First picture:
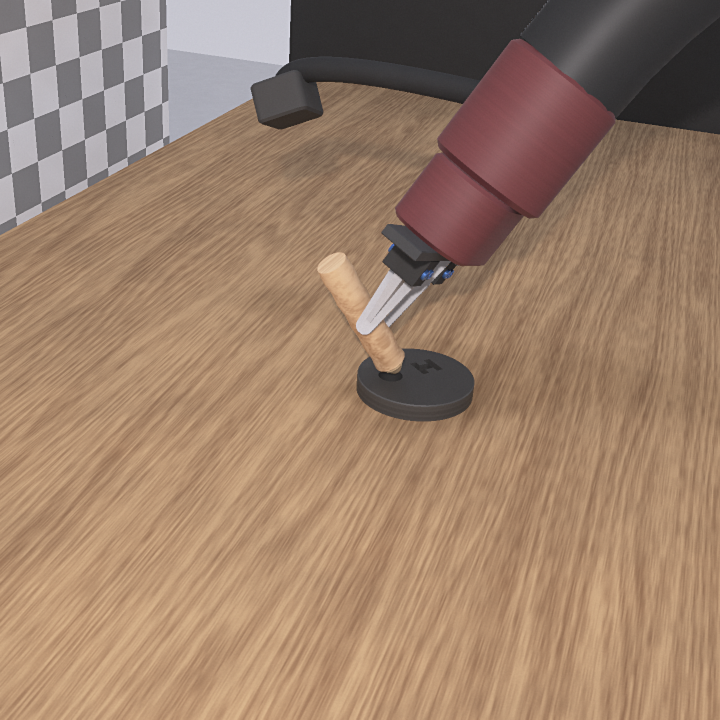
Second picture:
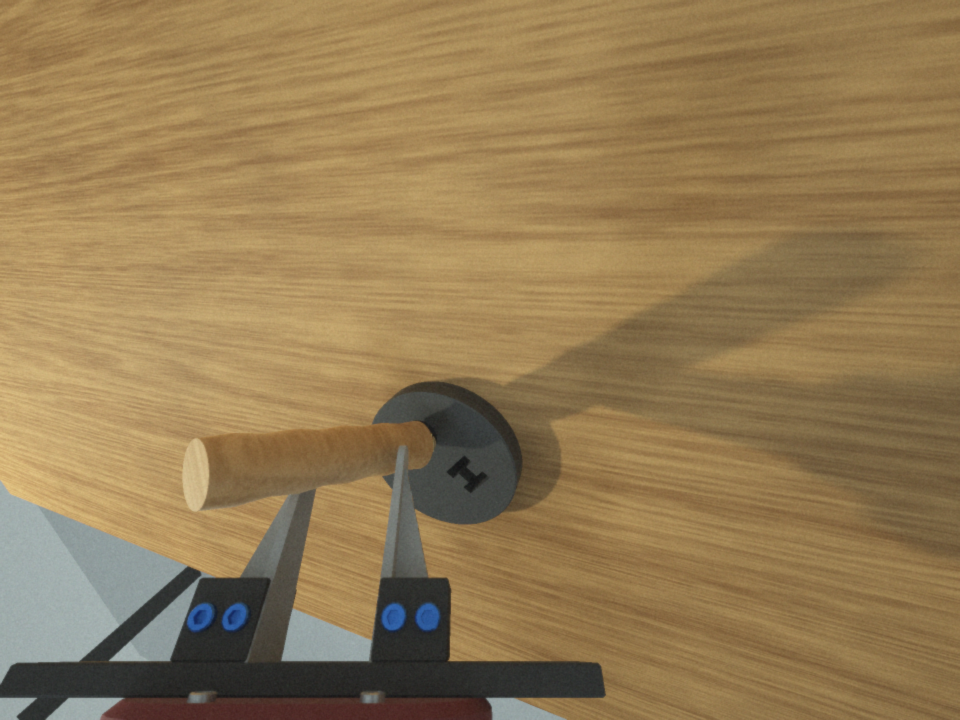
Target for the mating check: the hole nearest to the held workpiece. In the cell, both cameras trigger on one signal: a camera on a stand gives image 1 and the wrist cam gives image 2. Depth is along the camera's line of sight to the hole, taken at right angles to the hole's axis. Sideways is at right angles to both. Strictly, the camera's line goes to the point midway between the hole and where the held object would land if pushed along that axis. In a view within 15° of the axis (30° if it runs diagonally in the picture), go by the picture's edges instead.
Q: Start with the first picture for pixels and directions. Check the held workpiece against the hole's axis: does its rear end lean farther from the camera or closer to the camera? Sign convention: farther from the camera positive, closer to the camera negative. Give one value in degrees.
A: -13
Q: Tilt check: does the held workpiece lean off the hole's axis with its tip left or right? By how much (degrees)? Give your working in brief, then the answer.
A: Tip at (395, 369)
50 mm back along its center line: (356, 305)
If it were straight, that would be at (403, 289)
The difference has a component of 44.7 px left
At about 1.85 px/mm, that's 44.7 / 1.85 = 24.2 mm
Its rear end leans asin(24.2 / 50) = 29° that way, so its tip points right
So: 29 deg right
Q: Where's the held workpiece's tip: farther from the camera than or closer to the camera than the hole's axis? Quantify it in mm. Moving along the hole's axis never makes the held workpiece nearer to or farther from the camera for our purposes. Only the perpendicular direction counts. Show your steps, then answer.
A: The first picture: tip at (395, 369), hole at (390, 375)
The second picture: tip at (430, 442), hole at (421, 434)
Let g be the gap along the axis, d the offset away from the first picture's camera, and s the offset to the right in the first picture
s ≈ 2.7 mm
In the first picture it looks 3.4 mm out along the axis: 0.87 g + 0.48 d = 3.4
In the second picture it looks 0.4 mm out along the axis: 0.7 g - 0.55 d + 0.45 s = 0.4
Solving: g = 1.8 mm, d = 3.8 mm
So: 3.8 mm farther
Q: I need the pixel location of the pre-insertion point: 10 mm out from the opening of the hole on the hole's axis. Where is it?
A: (392, 359)
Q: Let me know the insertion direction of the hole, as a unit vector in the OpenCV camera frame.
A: [-0.06, 0.88, 0.47]
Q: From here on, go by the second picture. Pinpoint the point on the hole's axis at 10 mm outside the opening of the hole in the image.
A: (410, 449)
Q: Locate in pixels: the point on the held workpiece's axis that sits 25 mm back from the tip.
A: (380, 449)
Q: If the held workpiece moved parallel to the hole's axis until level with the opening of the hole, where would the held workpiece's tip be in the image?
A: (431, 440)
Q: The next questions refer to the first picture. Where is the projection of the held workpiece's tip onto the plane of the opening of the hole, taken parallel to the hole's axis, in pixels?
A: (395, 372)
